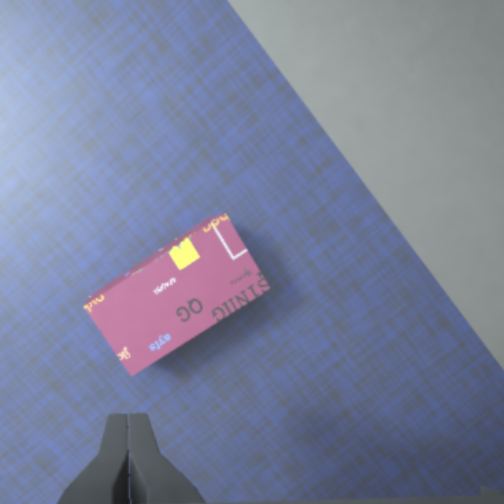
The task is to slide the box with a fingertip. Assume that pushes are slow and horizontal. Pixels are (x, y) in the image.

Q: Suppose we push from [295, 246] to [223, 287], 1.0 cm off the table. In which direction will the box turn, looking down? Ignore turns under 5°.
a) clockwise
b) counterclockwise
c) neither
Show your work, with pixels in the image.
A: In the image, it goes mostly left.
The center of mass is at [172, 292].
The push's line passes below the center of mass.
Pushing left, below the center of mass, turns it clockwise.
Answer: a
